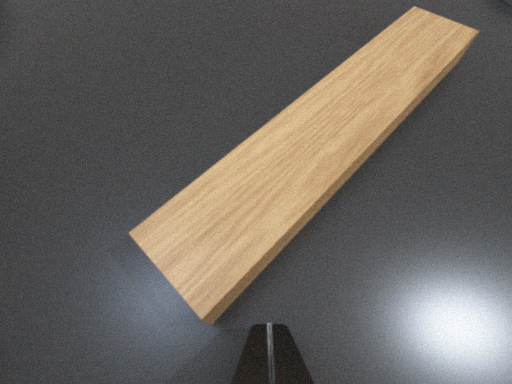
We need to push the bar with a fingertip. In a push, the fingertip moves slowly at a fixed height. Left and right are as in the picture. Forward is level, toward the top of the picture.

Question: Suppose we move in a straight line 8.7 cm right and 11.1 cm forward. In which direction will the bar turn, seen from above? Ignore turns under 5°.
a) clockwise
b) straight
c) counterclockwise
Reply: b
